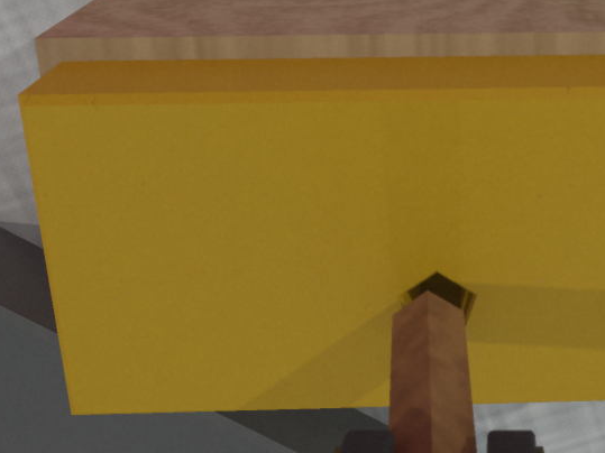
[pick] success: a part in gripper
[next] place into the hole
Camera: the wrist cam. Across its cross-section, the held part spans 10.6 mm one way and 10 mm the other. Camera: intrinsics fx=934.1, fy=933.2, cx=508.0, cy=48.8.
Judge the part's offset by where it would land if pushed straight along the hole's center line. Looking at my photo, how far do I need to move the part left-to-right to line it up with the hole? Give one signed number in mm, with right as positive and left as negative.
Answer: +1.3 mm
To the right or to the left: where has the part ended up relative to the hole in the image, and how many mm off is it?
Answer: To the left, 1.3 mm
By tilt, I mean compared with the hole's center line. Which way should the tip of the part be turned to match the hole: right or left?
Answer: Right
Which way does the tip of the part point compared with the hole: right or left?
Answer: Left
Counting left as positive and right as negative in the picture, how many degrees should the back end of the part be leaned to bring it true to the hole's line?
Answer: 3°
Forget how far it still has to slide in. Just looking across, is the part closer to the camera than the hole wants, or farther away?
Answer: farther away
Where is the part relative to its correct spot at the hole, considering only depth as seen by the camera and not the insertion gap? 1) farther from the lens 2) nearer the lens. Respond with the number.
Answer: 1
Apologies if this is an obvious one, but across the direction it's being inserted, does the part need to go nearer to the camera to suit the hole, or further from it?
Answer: nearer
